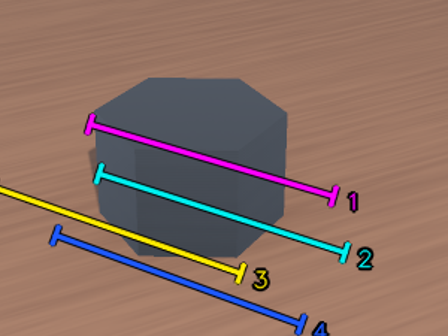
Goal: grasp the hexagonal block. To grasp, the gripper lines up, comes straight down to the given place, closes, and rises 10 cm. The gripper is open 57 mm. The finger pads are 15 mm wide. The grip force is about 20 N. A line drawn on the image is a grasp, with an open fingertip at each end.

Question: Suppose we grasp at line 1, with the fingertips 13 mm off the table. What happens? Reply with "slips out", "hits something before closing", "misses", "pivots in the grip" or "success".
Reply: success
